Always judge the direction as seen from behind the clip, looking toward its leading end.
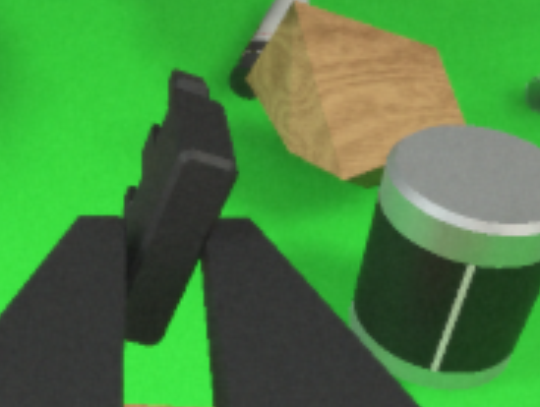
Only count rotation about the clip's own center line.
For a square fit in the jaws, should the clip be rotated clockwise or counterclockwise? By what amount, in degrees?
counterclockwise, 18°
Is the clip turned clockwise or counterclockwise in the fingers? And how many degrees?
clockwise, 18°
